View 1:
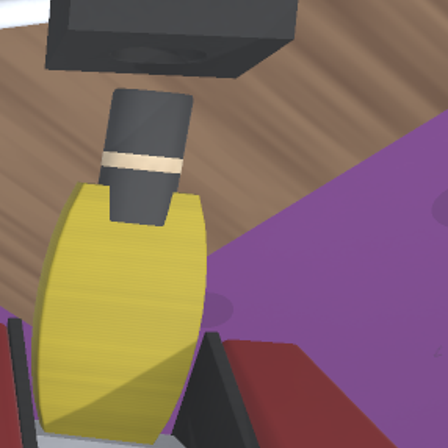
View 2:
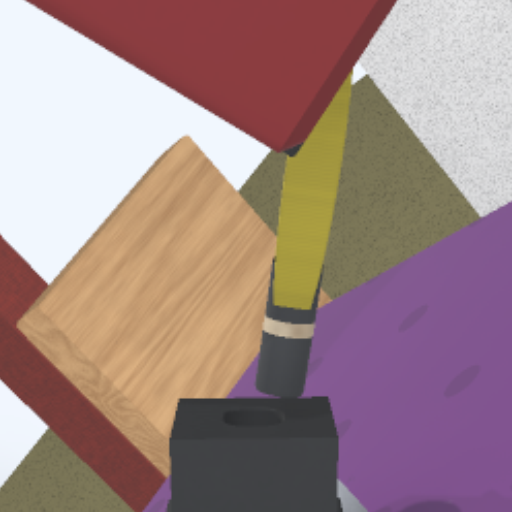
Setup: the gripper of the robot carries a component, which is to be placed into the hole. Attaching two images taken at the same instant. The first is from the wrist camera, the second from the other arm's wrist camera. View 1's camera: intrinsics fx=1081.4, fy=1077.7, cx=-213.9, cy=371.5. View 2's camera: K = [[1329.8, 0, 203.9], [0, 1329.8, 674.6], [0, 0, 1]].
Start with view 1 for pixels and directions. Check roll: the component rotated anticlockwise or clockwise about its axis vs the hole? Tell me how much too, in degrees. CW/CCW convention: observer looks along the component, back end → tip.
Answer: 3 degrees clockwise
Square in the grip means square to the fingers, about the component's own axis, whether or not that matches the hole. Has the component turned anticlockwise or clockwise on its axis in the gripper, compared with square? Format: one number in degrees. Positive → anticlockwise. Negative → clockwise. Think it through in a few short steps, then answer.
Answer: Across its tip, its midline runs from [114, 88] to [192, 96]
Square in the fingers, that would run from [114, 88] to [192, 96]
So it's rolled about 0°
Answer: 0
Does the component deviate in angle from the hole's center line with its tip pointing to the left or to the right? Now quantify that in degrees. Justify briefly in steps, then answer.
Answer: Tip at [153, 92]
30 mm back along its center line: [97, 420]
If it were straight, that would be at [121, 431]
The difference has a component of 25.3 px to the left
At about 11.42 px/mm, that's 25.3 / 11.42 = 2.2 mm
Its back end leans asin(2.2 / 30) = 4° that way, so its tip points to the right
Answer: 4 degrees right
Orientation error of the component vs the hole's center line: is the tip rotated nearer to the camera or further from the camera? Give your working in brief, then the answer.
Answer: If it were straight, the component would be seen about 79° from end-on
It's seen about 87° from end-on
Its back end leans 87 - 79 = 8° further from the camera, so its tip points nearer to the camera
Answer: nearer
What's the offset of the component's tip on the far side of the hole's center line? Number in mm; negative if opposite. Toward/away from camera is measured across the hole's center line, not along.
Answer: 2.5
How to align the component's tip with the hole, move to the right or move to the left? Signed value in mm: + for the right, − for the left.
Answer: 0.1
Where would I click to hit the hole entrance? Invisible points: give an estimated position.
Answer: [158, 55]
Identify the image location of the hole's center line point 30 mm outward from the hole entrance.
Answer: [125, 405]
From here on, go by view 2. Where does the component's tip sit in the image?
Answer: [279, 388]
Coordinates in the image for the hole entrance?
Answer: [253, 416]
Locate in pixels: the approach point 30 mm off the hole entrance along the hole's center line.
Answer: [251, 65]
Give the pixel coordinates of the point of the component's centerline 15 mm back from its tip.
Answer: [304, 221]
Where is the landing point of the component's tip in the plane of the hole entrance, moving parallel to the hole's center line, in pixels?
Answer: [279, 415]
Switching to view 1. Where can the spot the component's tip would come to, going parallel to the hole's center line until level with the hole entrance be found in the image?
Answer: [156, 62]
